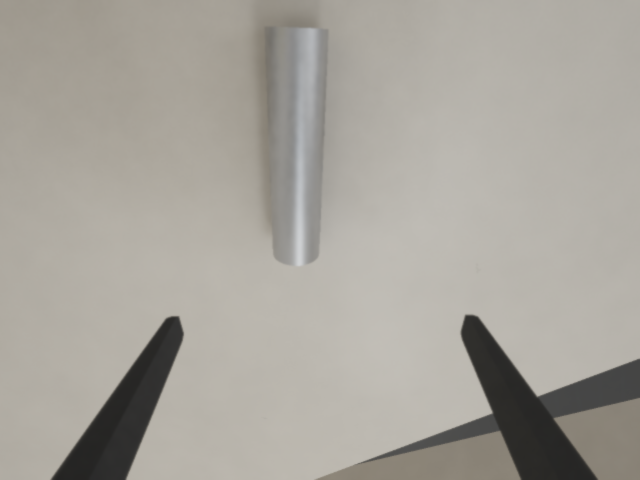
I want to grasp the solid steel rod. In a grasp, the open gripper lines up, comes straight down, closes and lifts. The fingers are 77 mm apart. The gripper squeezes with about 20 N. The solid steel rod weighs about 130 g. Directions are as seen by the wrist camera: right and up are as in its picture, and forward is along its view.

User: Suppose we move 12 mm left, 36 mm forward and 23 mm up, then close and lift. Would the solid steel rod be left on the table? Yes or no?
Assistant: No

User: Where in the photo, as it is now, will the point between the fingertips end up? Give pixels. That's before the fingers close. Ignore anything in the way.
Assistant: [289, 239]
